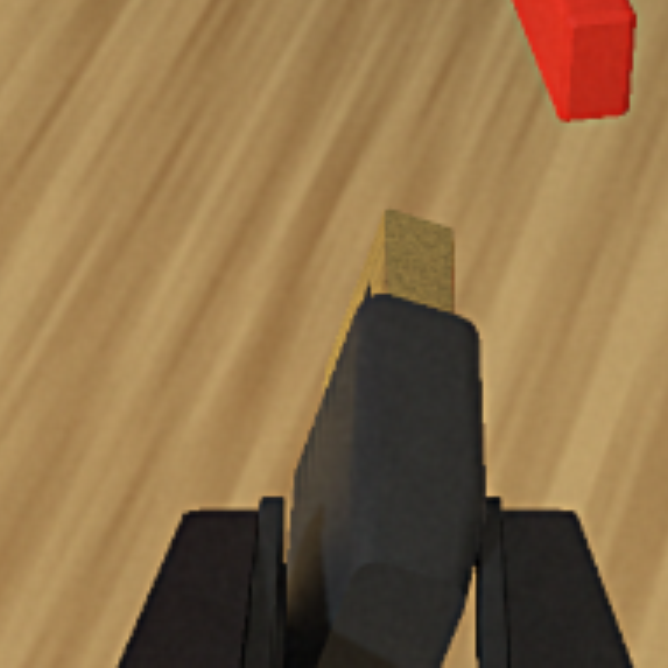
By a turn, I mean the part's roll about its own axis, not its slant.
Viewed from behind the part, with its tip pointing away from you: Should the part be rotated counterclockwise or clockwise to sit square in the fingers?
counterclockwise

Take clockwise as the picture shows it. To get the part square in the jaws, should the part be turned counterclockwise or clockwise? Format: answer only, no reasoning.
counterclockwise

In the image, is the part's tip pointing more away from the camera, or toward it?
away

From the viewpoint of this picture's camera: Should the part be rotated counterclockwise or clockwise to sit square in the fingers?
counterclockwise

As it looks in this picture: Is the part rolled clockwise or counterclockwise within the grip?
clockwise
